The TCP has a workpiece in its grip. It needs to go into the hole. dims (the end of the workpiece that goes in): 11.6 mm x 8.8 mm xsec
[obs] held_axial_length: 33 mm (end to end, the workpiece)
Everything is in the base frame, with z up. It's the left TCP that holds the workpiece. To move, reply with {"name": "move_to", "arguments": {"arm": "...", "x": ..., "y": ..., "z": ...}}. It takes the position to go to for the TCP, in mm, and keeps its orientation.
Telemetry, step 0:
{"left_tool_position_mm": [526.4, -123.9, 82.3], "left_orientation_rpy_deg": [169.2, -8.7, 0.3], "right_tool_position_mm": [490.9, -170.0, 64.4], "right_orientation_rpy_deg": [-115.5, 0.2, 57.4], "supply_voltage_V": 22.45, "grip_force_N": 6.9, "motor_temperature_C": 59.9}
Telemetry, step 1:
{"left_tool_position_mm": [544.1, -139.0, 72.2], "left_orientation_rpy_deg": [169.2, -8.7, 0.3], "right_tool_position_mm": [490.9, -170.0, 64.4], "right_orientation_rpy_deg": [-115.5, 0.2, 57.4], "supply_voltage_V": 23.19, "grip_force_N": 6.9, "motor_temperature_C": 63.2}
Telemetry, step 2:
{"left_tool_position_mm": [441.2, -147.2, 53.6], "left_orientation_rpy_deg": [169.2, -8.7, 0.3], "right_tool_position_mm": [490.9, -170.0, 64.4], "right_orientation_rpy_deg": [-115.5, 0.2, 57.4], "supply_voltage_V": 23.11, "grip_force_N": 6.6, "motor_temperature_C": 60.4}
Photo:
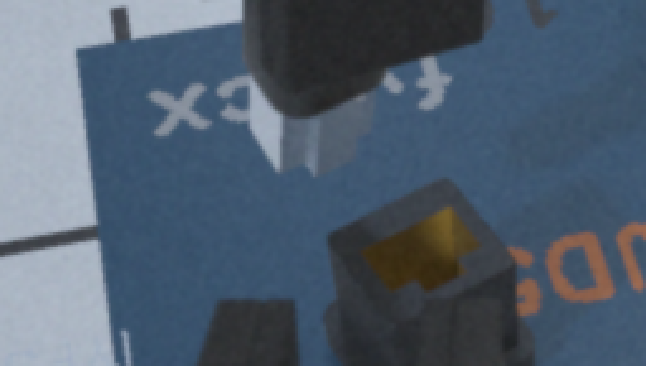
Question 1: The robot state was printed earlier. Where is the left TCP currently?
[441.2, -147.2, 53.6]
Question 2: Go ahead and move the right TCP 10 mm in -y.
{"name": "move_to", "arguments": {"arm": "right", "x": 490.9, "y": -180.0, "z": 64.4}}
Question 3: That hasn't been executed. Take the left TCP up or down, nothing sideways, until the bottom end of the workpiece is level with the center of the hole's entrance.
{"name": "move_to", "arguments": {"arm": "left", "x": 441.2, "y": -147.2, "z": 44.3}}
